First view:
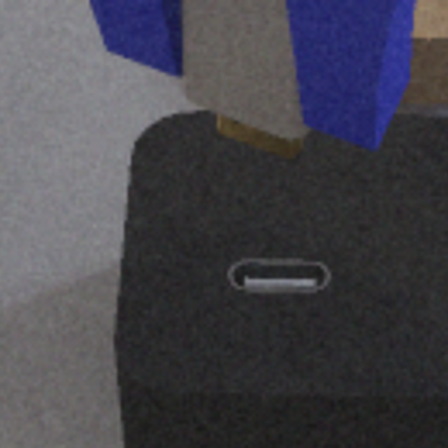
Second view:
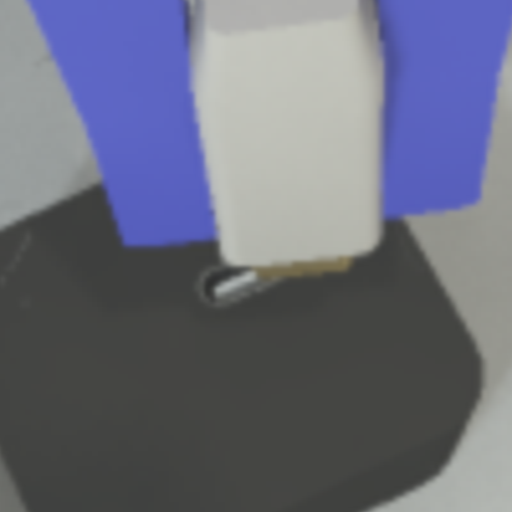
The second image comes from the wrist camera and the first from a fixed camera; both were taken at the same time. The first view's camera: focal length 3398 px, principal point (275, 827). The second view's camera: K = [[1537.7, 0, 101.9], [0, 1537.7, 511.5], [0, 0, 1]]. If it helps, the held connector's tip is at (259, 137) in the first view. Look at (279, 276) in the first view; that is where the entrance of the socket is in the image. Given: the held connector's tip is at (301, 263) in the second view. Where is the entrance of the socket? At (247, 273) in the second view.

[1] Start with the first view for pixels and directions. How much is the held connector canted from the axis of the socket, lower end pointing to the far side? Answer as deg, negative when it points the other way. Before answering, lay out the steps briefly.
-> Lower end at (259, 137)
10 mm back along its center line: (258, 69)
If it were straight, that would be at (256, 58)
The difference has a component of 10.9 px to the near side
At about 8.01 px/mm, that's 10.9 / 8.01 = 1.4 mm
Its back end leans asin(1.4 / 10) = 8° that way, so its lower end points to the far side
Final answer: 8

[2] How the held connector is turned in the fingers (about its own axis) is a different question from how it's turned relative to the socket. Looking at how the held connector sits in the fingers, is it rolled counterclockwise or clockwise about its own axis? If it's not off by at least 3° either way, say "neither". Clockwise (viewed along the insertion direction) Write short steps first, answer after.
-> Across its lower end, its midline runs from (218, 122) to (299, 152)
Square in the fingers, that would run from (218, 122) to (299, 152)
So it's rolled about 0°
Final answer: neither

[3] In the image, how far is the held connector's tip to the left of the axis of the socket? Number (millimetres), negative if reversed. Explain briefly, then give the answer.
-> Lower end at (259, 137), socket at (279, 276)
Gap along the axis ≈ 12.2 mm
Pushed straight in, it lands at (262, 229)
Its miss has a component of 15.0 px left
Scale that way ≈ 10.57 px/mm
Offset = 15.0 / 10.57 = 1.4 mm
Final answer: 1.4

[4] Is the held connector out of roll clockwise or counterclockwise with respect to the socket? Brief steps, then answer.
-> Across its lower end, its midline runs from (218, 122) to (299, 152)
Matched to the socket, that would run from (214, 136) to (303, 139)
So it's rolled about 22° clockwise
Final answer: Clockwise

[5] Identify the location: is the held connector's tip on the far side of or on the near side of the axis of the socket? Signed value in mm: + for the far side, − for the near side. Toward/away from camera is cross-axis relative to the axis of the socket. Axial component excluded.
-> 6.0

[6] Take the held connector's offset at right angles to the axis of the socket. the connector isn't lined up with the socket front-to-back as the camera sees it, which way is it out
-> back, away from the camera
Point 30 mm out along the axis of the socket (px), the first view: (271, 41)
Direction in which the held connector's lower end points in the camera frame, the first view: [0.00, 0.42, 0.91]
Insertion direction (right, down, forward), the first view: [0.02, 0.54, 0.84]
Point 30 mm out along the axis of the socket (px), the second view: (252, 104)
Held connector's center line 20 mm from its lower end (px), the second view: (290, 119)
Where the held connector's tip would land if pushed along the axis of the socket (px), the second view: (295, 319)

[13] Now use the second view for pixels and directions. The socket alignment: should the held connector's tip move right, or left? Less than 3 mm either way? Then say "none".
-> Left

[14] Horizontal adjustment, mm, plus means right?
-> -4.6 mm

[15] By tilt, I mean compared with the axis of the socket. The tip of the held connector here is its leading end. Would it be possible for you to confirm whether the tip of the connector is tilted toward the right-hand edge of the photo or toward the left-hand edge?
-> It is tilted toward the right-hand edge.
